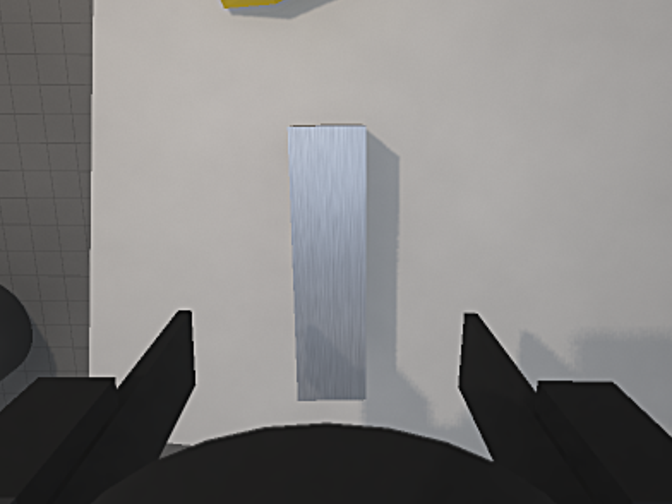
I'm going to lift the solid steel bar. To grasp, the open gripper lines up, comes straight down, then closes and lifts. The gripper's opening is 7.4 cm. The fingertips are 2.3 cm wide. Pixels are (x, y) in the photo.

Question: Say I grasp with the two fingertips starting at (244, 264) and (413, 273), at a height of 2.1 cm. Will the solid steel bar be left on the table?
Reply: No.
